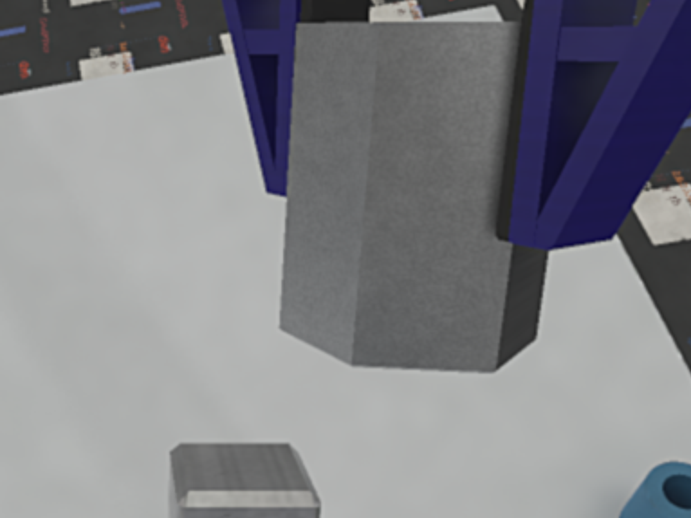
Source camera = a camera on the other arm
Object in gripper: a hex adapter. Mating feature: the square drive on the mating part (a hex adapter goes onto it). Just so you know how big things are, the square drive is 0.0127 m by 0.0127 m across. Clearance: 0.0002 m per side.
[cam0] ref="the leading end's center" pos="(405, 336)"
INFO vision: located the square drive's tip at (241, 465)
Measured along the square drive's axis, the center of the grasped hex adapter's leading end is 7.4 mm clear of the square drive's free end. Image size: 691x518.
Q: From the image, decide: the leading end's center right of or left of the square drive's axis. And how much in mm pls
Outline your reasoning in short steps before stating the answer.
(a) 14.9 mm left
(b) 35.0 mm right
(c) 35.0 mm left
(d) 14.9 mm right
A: Leading end at (405, 336), square drive at (241, 465)
Gap along the axis ≈ 7.4 mm
Pushed straight on, it lands at (398, 401)
Its miss has a component of 151.1 px right
Scale that way ≈ 10.15 px/mm
Offset = 151.1 / 10.15 = 14.9 mm
=> d
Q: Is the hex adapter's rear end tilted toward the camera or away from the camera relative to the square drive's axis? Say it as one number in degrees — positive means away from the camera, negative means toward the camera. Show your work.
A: If it were straight, the hex adapter would be seen about 74° from end-on
It's seen about 74° from end-on
Its rear end leans 74 - 74 = 0°
=> 0
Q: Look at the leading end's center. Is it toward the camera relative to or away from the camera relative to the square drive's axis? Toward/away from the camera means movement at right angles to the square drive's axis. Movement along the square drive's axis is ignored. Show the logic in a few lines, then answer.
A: Leading end at (405, 336), square drive at (241, 465)
Gap along the axis ≈ 7.4 mm
Pushed straight on, it lands at (398, 401)
Its miss has a component of 77.3 px away from the camera
Scale that way ≈ 3.71 px/mm
Offset = 77.3 / 3.71 = 20.8 mm
=> away
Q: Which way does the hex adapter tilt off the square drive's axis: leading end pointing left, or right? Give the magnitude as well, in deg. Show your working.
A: Leading end at (405, 336)
30 mm back along its center line: (434, 41)
If it were straight, that would be at (434, 41)
The difference has a component of 0.7 px right
At about 10.74 px/mm, that's 0.7 / 10.74 = 0.1 mm
Its rear end leans asin(0.1 / 30) = 0° that way
=> 0°
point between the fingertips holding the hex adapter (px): (416, 213)
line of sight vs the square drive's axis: 66°
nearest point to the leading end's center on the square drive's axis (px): (245, 390)
